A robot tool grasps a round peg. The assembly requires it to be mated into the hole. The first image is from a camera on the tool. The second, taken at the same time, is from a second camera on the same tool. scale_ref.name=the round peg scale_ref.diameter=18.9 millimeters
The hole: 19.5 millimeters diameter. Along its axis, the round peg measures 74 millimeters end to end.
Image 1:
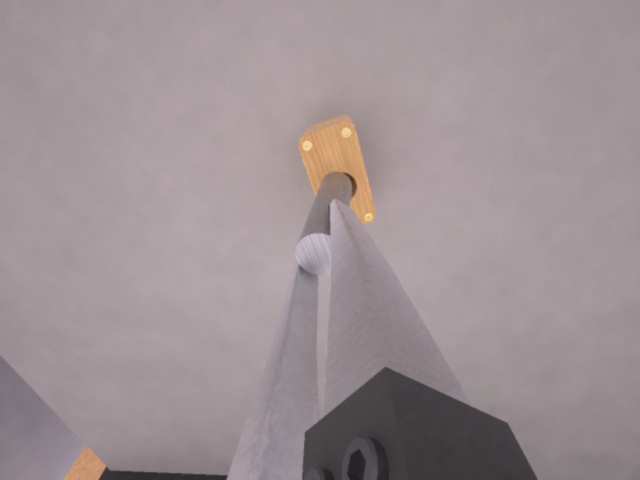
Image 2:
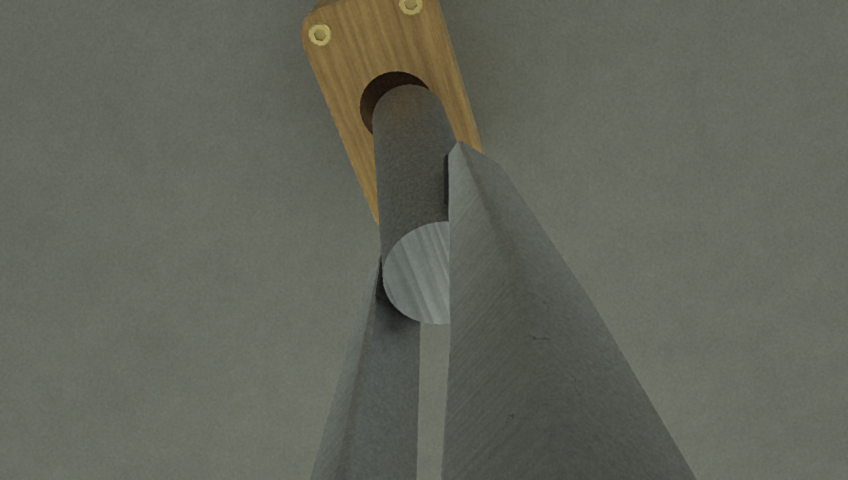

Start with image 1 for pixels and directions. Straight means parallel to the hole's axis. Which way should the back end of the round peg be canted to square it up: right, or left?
It should be canted right.
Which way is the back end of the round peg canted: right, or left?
It's canted left.
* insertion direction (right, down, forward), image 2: [-0.01, -0.50, 0.87]
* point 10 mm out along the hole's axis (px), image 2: (396, 121)
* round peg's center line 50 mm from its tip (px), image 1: (327, 225)
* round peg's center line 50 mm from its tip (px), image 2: (428, 207)
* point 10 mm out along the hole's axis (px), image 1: (341, 193)
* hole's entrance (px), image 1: (341, 187)
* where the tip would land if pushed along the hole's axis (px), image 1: (336, 184)
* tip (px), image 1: (336, 187)
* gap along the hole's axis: 0.42 cm
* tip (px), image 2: (409, 121)
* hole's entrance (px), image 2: (397, 108)
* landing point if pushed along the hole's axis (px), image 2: (409, 115)
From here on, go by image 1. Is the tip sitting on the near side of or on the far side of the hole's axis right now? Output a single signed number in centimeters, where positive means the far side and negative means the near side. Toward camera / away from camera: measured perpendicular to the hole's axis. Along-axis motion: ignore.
-0.21
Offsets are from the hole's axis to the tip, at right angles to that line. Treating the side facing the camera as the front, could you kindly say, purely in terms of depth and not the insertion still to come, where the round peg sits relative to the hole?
In front of it
